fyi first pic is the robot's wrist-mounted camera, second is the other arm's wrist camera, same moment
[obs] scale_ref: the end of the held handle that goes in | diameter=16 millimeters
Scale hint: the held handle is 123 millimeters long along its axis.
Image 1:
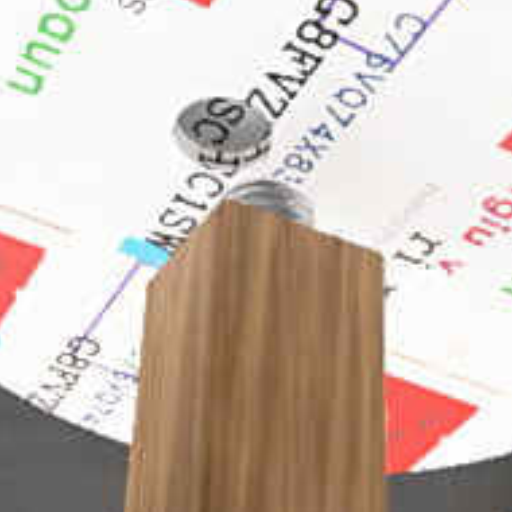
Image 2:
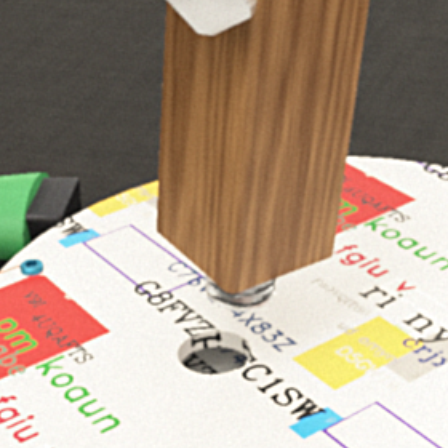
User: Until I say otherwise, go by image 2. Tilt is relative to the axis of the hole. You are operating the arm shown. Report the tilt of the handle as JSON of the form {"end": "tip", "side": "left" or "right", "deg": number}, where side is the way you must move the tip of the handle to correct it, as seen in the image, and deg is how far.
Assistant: {"end": "tip", "side": "right", "deg": 6}

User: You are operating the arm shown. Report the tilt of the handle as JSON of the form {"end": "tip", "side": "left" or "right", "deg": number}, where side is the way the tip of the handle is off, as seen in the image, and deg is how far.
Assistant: {"end": "tip", "side": "left", "deg": 6}

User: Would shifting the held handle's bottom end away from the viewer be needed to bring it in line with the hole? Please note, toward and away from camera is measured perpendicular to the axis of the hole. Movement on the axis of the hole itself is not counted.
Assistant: no

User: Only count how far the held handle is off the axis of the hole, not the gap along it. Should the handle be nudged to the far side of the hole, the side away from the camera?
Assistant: No

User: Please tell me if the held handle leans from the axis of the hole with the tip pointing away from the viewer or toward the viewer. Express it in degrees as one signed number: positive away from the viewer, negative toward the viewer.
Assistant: 3

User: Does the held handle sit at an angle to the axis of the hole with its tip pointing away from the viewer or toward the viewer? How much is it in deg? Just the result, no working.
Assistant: away, 3°
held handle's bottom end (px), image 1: (266, 203)
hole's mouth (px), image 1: (223, 134)
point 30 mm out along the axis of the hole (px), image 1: (211, 271)
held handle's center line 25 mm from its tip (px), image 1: (260, 336)
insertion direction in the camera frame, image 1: [-0.03, -0.76, 0.65]
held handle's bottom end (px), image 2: (239, 291)
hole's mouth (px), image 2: (214, 352)
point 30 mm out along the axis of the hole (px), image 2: (206, 236)
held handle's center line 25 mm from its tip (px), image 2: (248, 194)
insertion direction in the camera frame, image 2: [0.03, 0.82, 0.57]
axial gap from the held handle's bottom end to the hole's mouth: 12 mm
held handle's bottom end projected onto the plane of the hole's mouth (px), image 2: (241, 336)
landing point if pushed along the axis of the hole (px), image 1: (269, 150)

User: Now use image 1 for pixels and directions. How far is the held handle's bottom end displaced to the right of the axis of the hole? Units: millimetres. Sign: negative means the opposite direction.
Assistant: 8

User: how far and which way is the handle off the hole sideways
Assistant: 8 mm right
